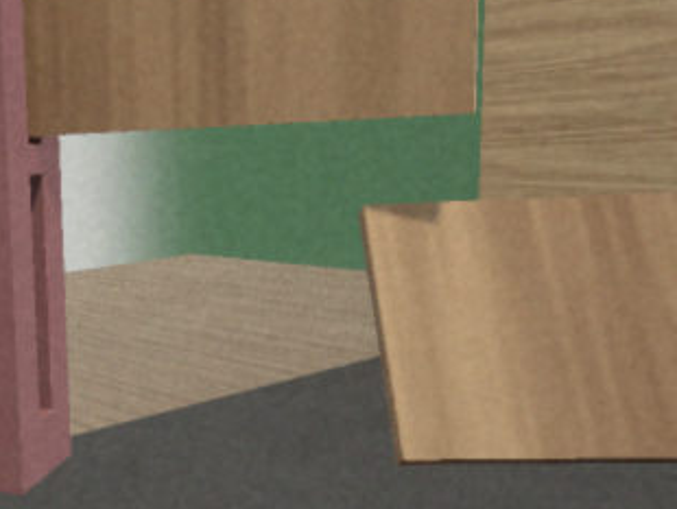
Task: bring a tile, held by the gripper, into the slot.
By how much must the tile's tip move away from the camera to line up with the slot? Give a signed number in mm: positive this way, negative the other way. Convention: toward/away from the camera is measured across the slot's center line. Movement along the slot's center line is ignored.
-0.4

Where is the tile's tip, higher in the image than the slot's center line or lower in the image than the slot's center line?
lower

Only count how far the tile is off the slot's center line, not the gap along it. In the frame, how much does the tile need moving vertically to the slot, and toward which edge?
2.8 mm, toward the top edge

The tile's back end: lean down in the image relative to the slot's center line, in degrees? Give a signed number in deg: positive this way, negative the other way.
-4

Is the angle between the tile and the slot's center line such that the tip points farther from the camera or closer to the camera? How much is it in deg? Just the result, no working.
closer, 20 degrees

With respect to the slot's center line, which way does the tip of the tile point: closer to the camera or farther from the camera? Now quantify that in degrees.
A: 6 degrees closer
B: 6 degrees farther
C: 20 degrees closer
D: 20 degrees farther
C

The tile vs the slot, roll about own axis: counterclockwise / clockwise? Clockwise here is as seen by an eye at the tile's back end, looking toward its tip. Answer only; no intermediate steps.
clockwise

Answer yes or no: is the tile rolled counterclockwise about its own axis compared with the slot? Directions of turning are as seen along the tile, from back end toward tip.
no
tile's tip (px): (378, 329)
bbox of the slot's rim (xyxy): [30, 174, 53, 418]
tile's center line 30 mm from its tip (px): (621, 323)
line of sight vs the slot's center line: 66 degrees
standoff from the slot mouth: 48.8 mm
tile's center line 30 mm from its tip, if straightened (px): (652, 340)
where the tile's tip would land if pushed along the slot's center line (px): (42, 314)
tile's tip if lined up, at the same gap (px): (379, 307)
